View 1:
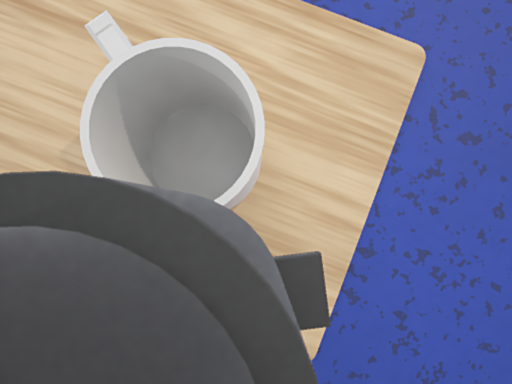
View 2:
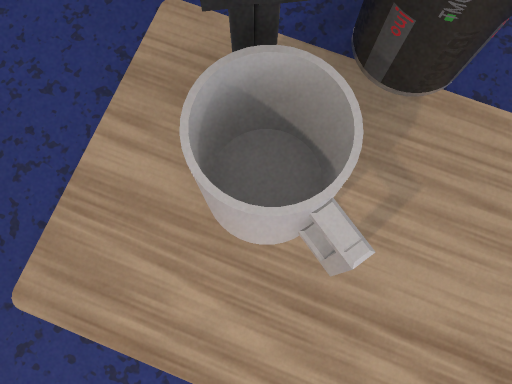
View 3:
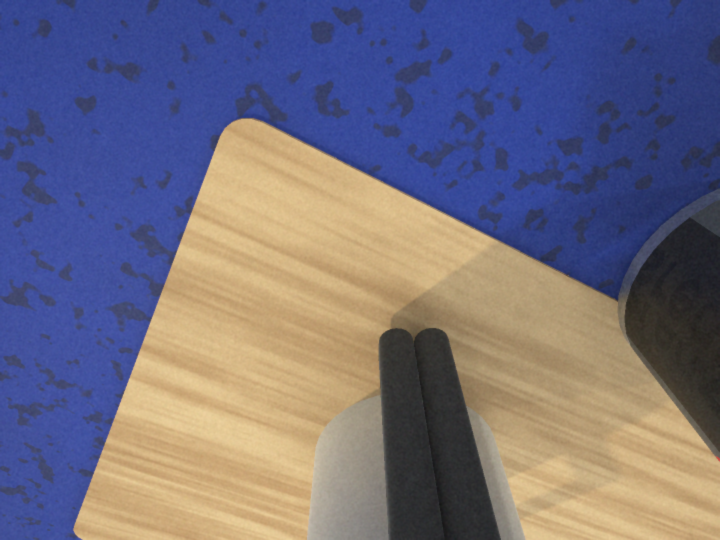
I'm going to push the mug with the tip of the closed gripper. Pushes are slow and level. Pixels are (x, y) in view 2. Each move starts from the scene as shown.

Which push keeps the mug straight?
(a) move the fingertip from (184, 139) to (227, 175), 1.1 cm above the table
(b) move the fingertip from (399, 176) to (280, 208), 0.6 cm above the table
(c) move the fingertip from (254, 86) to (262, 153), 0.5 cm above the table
(c)

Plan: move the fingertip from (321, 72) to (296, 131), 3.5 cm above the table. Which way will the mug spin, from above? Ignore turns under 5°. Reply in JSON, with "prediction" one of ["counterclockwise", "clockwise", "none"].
{"prediction": "none"}

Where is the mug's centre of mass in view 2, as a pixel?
(275, 173)

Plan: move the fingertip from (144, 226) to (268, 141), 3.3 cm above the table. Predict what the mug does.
It slides, and turns clockwise by about 40° (seen from above).

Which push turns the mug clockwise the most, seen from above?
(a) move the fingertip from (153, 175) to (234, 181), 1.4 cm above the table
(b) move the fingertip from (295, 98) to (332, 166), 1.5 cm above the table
(b)

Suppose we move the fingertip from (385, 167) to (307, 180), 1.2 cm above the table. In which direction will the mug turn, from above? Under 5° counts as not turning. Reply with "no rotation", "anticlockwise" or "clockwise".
no rotation
